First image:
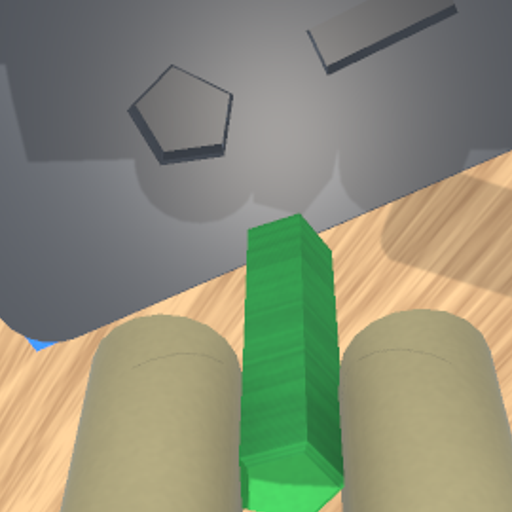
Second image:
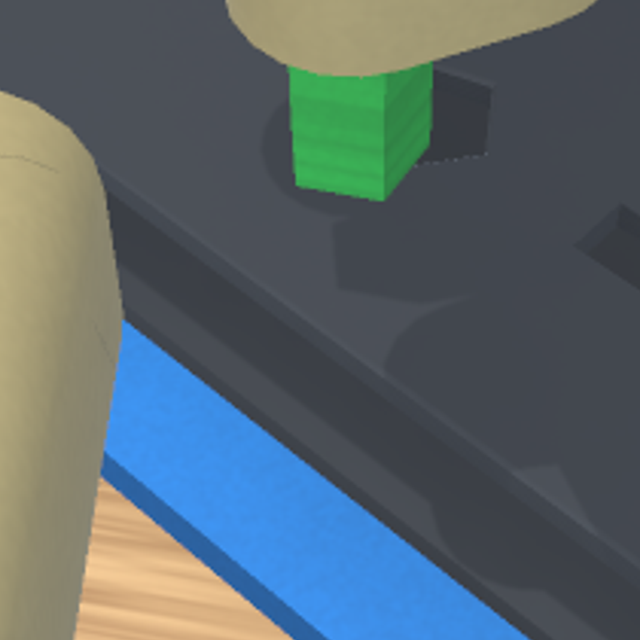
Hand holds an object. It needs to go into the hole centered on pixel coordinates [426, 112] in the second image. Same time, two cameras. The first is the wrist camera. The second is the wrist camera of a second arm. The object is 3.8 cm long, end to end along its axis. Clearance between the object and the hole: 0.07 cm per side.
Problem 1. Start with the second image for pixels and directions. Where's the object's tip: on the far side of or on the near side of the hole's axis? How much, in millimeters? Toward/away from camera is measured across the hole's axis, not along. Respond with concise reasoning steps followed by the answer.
The second image: tip at (354, 155), hole at (426, 112)
The first image: tip at (285, 248), hole at (183, 119)
Let g be the gap along the axis, d the offset away from the second image's camera, and s the offset to the right in the second image
s ≈ -5.0 mm
In the second image it looks -3.0 mm out along the axis: 0.69 g + 0.73 d + 0.02 s = -3.0
In the first image it looks 13.2 mm across the axis (right is positive): -0.98 d + 0.19 s = 13.2
Solving: g = 11.1 mm, d = -14.4 mm
Answer: near side, 14.4 mm
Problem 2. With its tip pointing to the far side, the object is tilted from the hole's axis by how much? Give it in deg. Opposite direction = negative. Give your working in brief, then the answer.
Tip at (354, 155)
10 mm back along its center line: (353, 48)
If it were straight, that would be at (353, 48)
The difference has a component of 0.0 px to the near side
At about 11.35 px/mm, that's 0.0 / 11.35 = 0.0 mm
Its back end leans asin(0.0 / 10) = 0° that way
Answer: 0
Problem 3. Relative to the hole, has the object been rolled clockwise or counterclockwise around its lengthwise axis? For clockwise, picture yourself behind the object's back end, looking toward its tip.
clockwise
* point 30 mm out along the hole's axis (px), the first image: (161, 263)
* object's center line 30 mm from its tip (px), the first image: (288, 426)
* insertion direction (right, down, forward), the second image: [0.01, 0.61, 0.79]
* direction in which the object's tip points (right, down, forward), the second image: [0.01, 0.61, 0.79]
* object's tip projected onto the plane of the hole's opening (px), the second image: (355, 259)
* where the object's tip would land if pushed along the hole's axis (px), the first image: (285, 199)
